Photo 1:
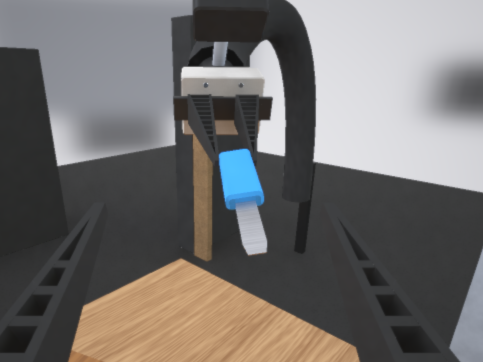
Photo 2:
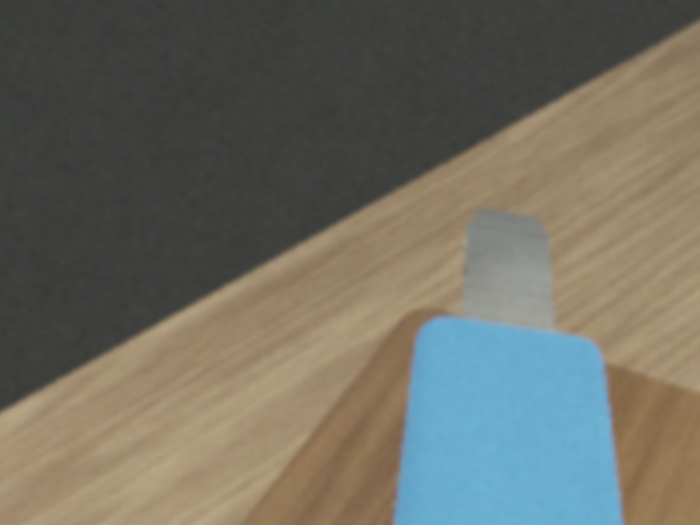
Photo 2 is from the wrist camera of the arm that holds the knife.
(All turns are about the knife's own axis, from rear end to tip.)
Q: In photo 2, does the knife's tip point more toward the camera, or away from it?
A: Away
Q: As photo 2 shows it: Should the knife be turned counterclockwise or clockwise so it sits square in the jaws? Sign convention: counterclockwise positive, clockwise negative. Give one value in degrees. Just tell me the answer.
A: +9
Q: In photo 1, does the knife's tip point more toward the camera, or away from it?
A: Toward
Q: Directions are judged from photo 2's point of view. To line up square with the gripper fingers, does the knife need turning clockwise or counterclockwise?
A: Counterclockwise
